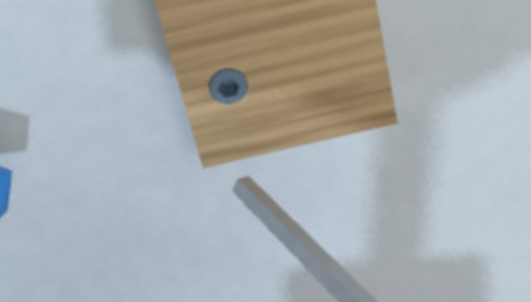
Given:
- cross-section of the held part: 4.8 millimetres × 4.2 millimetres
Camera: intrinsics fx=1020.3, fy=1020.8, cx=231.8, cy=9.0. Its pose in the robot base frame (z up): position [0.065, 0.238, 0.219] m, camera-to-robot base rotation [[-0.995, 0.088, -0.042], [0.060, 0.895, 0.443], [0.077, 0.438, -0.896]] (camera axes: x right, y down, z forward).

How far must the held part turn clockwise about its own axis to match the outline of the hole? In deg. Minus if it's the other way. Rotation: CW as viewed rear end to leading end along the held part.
-11

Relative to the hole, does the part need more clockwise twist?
No.

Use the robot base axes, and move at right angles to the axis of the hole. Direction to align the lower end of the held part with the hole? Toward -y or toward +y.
+y

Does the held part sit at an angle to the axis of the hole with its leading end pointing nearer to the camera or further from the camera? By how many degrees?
3° further

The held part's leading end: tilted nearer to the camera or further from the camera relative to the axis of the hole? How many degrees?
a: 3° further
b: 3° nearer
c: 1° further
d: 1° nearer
a

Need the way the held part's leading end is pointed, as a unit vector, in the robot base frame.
[0.38, 0.07, -0.92]

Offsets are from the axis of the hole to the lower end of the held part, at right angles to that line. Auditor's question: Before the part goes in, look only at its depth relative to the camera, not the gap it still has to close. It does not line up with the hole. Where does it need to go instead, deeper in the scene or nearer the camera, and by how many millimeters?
Deeper in the scene, 1 mm

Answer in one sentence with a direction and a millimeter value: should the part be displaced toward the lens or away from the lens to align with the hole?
It should be displaced 1 mm away from the lens.

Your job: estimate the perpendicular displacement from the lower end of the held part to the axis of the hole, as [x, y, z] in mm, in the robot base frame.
[0.0, 0.6, 0.0]

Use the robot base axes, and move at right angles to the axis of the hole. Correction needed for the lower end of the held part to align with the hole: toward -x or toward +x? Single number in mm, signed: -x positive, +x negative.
0

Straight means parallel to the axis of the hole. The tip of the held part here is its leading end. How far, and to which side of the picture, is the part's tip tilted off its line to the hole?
22° to the left

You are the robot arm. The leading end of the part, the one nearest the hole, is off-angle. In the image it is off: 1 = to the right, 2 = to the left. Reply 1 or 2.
2
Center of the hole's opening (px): (228, 88)
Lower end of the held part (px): (242, 186)
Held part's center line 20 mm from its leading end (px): (294, 238)
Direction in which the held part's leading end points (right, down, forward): [-0.44, -0.31, 0.84]
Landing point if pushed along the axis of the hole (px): (228, 85)
